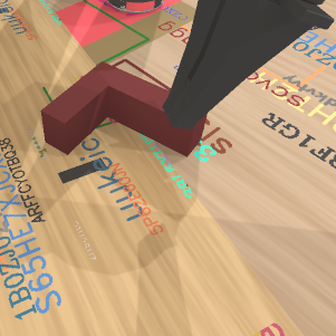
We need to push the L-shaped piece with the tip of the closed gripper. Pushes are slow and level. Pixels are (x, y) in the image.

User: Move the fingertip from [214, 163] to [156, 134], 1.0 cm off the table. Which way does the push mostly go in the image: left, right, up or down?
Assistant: left

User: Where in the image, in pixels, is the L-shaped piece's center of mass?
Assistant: [119, 109]

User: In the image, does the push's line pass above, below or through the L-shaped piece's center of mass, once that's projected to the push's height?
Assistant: Through it

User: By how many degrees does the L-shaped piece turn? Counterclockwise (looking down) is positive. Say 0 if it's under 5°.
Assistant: 0
